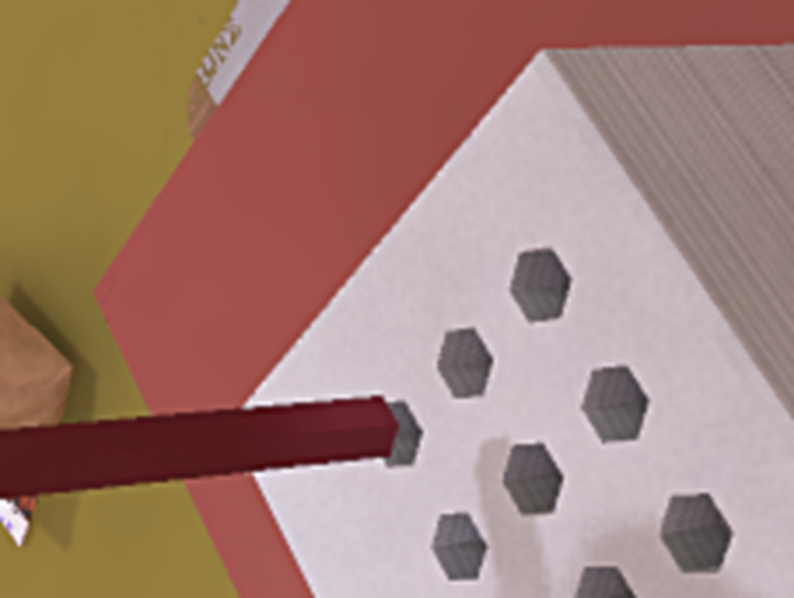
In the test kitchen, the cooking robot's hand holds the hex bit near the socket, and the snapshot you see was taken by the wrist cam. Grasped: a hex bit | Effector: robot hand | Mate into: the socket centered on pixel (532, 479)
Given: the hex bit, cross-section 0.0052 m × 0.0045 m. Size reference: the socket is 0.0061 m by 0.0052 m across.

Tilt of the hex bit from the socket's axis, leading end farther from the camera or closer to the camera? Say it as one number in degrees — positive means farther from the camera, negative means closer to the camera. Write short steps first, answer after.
If it were straight, the hex bit would be seen about 49° from end-on
It's seen about 48° from end-on
Its tail end leans 49 - 48 = 1° closer to the camera, so its leading end points farther from the camera
=> 1
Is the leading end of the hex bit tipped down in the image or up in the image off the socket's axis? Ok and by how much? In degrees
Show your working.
Leading end at (377, 427)
30 mm back along its center line: (25, 462)
If it were straight, that would be at (22, 472)
The difference has a component of 9.5 px up in the image
At about 15.34 px/mm, that's 9.5 / 15.34 = 0.6 mm
Its tail end leans asin(0.6 / 30) = 1° that way, so its leading end points down in the image
=> Down, 1°
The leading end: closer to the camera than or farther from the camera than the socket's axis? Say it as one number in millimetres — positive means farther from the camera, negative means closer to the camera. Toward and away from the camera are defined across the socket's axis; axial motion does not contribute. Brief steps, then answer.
Leading end at (377, 427), socket at (532, 479)
Gap along the axis ≈ 11.0 mm
Pushed straight in, it lands at (491, 413)
Its miss has a component of 29.8 px farther from the camera
Scale that way ≈ 10.1 px/mm
Offset = 29.8 / 10.1 = 3.0 mm
=> 3.0
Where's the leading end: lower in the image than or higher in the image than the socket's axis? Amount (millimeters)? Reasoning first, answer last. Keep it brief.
Leading end at (377, 427), socket at (532, 479)
Gap along the axis ≈ 11.0 mm
Pushed straight in, it lands at (491, 413)
Its miss has a component of 71.6 px up in the image
Scale that way ≈ 13.59 px/mm
Offset = 71.6 / 13.59 = 5.3 mm
=> Higher, 5.3 mm
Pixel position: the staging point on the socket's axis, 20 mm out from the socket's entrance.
(317, 511)
